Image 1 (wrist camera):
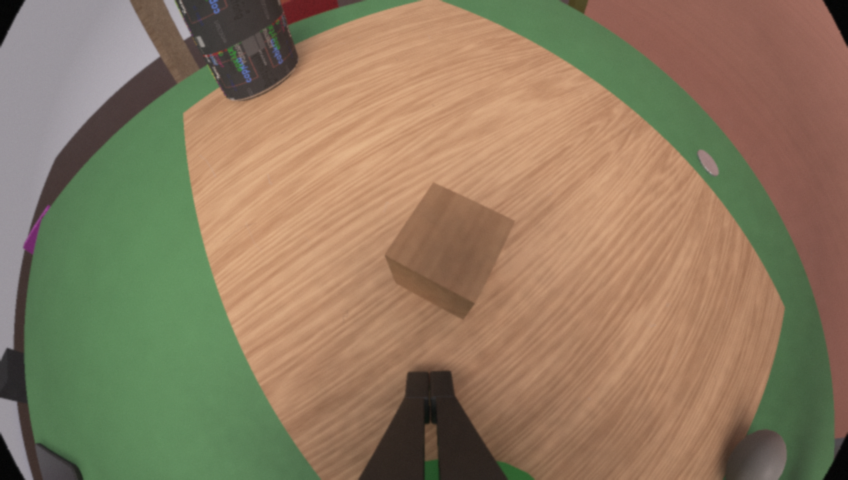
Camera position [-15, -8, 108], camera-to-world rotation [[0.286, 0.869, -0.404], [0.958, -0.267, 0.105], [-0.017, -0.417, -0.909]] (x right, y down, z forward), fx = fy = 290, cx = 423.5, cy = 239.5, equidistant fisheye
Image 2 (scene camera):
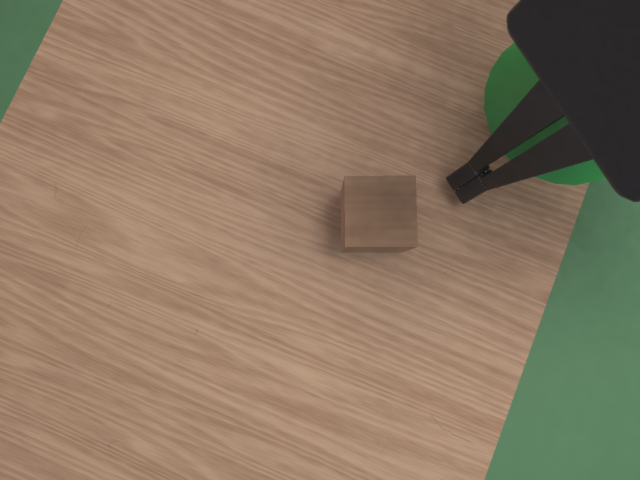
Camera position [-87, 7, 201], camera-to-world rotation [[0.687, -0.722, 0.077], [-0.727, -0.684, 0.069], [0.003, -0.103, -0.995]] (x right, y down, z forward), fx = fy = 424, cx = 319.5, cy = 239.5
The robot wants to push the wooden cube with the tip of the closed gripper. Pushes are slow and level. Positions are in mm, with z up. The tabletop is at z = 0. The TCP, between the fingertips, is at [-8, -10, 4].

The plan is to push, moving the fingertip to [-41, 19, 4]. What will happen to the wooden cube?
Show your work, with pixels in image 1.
The push goes from [429, 384] to [477, 273].
In image 1, it goes mostly up.
The center of mass is at [449, 255]. Projected to the push's height, it's at [447, 265].
The push's line passes right of the center of mass.
Pushing up, right of the center of mass, turns it counterclockwise.
Answer: It slides, and turns counterclockwise by about 45° (seen from above).
